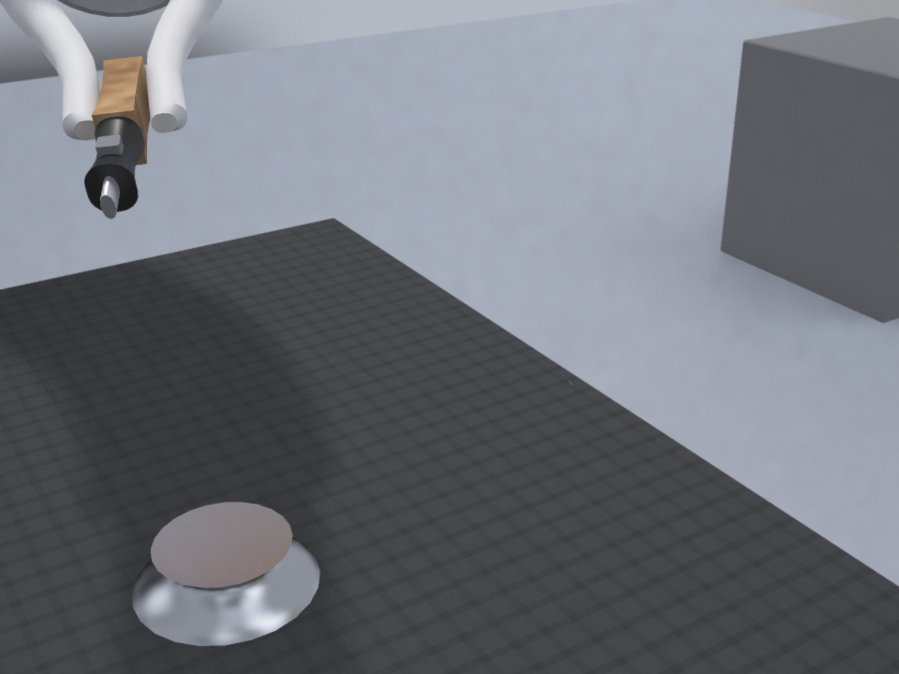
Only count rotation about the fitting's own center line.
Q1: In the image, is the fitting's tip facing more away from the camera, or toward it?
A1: Toward
